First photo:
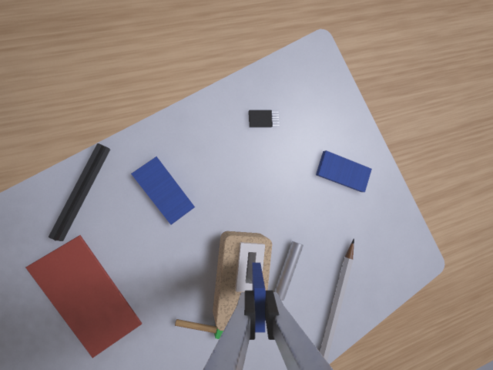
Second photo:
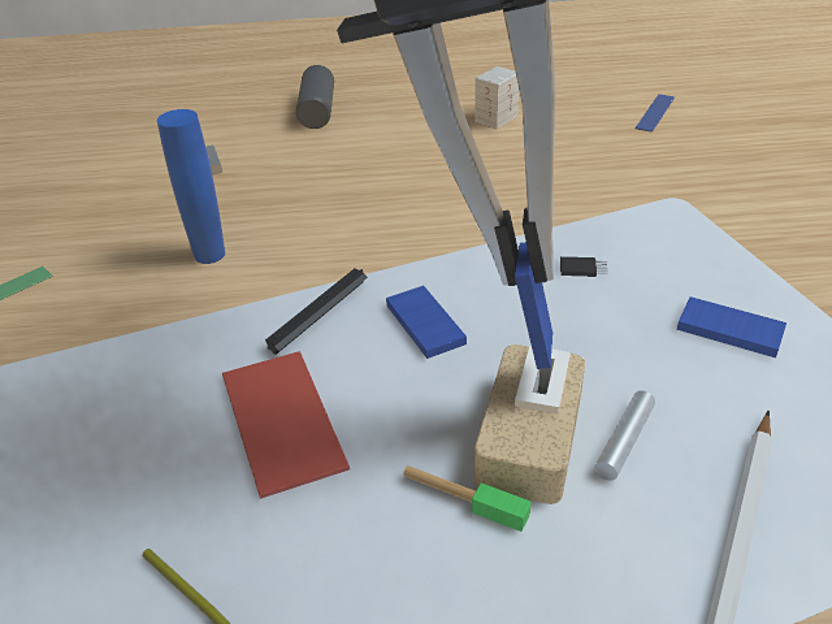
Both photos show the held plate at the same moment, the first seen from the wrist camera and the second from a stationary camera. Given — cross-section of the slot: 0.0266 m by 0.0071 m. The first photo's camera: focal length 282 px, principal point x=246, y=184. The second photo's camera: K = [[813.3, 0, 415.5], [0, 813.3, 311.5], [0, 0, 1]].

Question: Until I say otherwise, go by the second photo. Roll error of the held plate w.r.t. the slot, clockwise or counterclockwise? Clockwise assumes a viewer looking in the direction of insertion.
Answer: Counterclockwise
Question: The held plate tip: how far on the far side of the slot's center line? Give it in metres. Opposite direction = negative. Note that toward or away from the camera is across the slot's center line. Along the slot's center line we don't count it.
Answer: -0.003
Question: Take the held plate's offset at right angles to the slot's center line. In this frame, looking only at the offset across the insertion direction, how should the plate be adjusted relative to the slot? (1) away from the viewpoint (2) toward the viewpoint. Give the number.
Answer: 1
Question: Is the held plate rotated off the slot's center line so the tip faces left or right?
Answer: Right
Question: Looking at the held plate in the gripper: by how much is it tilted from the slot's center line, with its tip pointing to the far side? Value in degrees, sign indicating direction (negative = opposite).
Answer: 0
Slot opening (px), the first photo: x=250, y=267
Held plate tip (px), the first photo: x=256, y=278
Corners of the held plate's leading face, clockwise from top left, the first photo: x=252, y=262, x=260, y=262, x=260, y=295, x=252, y=295
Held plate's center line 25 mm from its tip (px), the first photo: x=257, y=290
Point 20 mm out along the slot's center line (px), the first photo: x=257, y=275
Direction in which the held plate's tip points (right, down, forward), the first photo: [0.00, 0.00, 1.00]
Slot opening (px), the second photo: x=543, y=375
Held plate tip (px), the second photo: x=545, y=350
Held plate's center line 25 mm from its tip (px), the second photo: x=536, y=311
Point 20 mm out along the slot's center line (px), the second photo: x=546, y=345
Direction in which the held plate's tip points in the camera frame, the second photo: [0.26, 0.77, 0.58]
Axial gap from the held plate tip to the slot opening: 0.019 m
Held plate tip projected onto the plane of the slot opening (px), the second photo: x=542, y=379
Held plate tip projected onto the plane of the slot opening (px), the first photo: x=250, y=271
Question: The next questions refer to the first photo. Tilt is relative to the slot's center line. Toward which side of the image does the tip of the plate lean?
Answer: Right
